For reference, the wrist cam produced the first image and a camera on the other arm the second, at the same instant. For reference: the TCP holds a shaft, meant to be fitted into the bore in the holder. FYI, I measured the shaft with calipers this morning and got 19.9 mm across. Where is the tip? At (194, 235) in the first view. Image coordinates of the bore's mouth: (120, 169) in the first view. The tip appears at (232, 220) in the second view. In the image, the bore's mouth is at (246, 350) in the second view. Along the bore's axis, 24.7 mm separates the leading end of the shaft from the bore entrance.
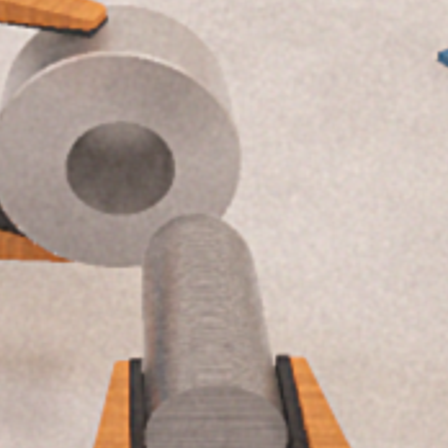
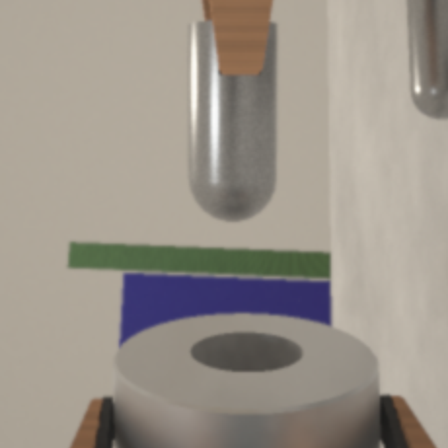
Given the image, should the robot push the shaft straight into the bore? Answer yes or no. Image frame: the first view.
No. Move the shaft 13.8 mm left. Then push it straight in.
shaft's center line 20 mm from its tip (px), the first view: (202, 313)
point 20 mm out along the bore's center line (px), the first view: (119, 227)
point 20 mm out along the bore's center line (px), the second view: (243, 254)
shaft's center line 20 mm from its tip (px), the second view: (232, 132)
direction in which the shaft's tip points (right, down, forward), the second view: [0.00, 1.00, 0.03]
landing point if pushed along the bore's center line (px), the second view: (234, 329)
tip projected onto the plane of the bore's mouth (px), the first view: (185, 162)
